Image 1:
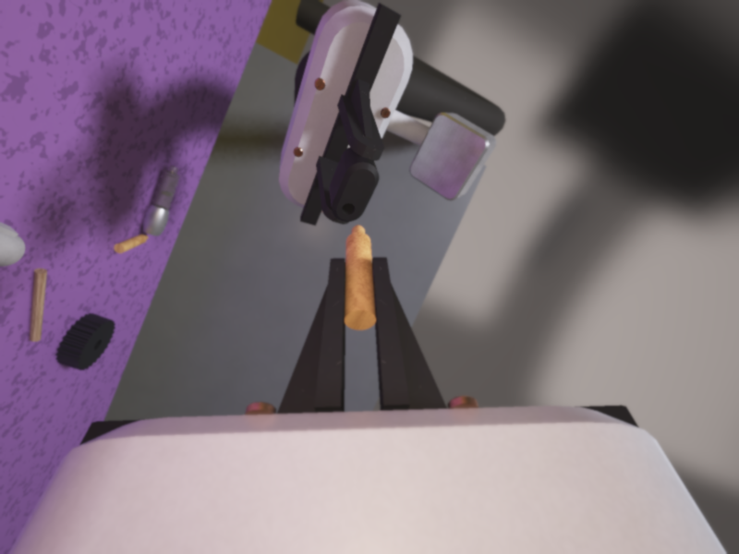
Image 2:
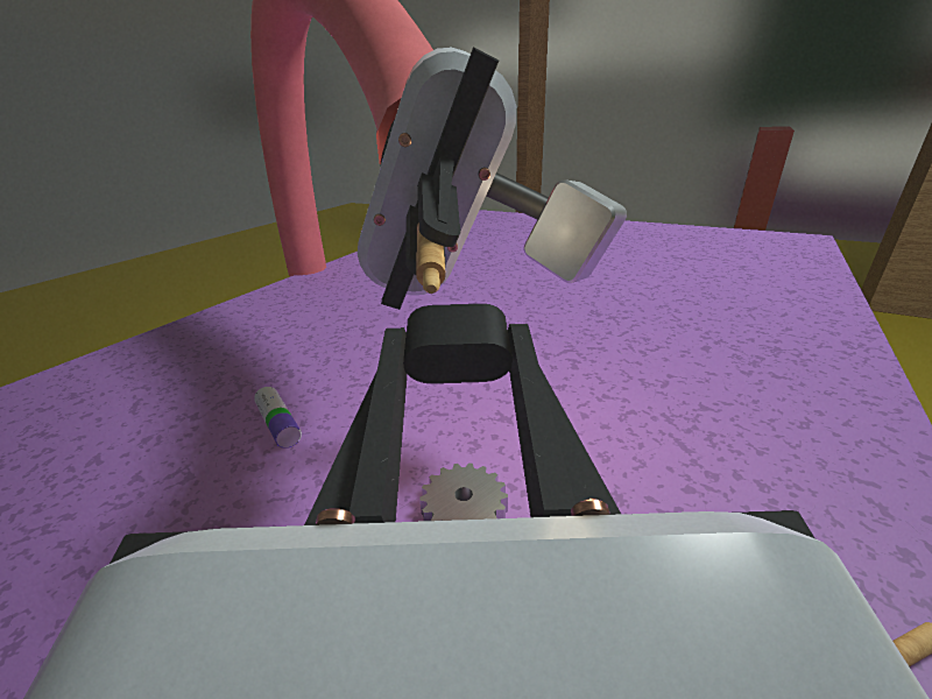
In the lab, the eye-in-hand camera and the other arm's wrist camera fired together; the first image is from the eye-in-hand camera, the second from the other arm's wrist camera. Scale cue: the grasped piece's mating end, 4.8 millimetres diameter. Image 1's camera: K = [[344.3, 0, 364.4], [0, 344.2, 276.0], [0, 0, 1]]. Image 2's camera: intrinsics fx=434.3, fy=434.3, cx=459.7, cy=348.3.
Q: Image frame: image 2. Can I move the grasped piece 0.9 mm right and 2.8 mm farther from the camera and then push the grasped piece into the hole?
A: Not yet. Swing the grasped piece's rear end 6° closer to the camera, pivoting on its tip. Then make that move, and push it straight in.
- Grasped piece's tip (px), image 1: [357, 228]
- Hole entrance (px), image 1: [348, 209]
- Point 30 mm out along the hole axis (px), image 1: [357, 259]
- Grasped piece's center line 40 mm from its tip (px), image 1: [359, 311]
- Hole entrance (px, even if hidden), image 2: [433, 321]
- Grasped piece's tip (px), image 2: [431, 289]
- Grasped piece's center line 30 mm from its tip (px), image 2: [430, 244]
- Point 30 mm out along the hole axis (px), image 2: [435, 260]
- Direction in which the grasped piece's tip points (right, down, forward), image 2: [0.07, 0.61, -0.79]
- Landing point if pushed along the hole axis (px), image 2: [430, 313]
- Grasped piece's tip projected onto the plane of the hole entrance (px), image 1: [354, 212]
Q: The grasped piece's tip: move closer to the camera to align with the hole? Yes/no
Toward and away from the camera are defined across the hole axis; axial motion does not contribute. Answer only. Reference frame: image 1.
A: Yes
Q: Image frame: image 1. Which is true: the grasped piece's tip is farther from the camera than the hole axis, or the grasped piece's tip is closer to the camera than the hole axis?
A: Farther
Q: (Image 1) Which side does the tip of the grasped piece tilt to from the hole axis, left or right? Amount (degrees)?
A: Right, 6°
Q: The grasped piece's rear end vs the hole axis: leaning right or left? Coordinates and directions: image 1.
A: Left
